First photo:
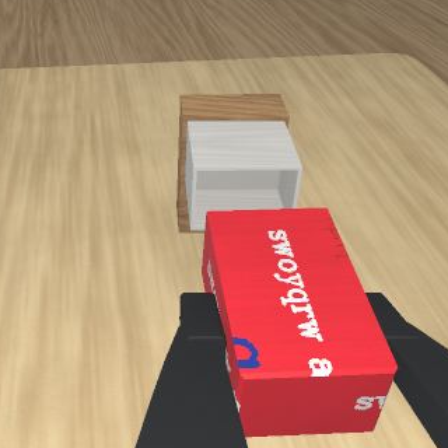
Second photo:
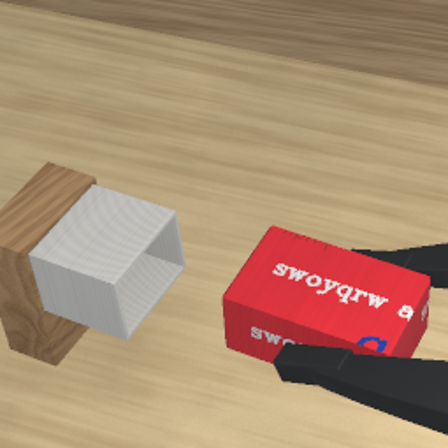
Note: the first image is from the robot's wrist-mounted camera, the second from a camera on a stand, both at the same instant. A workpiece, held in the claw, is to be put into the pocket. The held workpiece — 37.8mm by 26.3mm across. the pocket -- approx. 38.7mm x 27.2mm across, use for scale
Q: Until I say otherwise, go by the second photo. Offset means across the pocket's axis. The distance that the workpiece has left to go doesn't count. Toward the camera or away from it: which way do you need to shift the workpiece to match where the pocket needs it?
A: Away
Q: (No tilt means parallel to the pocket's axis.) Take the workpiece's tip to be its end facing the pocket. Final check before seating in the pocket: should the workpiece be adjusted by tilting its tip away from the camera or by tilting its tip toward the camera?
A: It should be adjusted by tilting its tip 4.7° away from the camera.
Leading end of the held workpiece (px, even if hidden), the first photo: (261, 238)
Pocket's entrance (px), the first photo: (244, 199)
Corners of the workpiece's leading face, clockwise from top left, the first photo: (208, 211), (322, 208), (310, 264), (204, 267)
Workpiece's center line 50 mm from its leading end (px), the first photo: (299, 366)
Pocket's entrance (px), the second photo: (151, 275)
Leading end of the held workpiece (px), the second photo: (247, 285)
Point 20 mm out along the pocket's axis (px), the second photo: (197, 291)
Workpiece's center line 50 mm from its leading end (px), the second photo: (377, 329)
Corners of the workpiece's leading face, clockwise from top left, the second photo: (268, 228), (271, 274), (225, 343), (221, 296)
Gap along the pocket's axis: 4.38 cm
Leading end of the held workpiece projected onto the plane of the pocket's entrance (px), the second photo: (143, 250)
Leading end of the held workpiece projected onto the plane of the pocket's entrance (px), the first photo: (243, 167)
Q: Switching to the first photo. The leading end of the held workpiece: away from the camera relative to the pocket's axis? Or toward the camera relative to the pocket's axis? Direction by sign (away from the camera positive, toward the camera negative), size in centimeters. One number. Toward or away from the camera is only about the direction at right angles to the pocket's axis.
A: -1.48
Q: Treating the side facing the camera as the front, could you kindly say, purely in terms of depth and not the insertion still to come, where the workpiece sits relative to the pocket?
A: In front of it
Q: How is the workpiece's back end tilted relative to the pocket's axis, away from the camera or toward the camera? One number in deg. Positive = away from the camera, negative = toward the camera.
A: 4.4
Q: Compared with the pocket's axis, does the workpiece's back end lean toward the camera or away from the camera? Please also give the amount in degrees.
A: Away, 4.4°
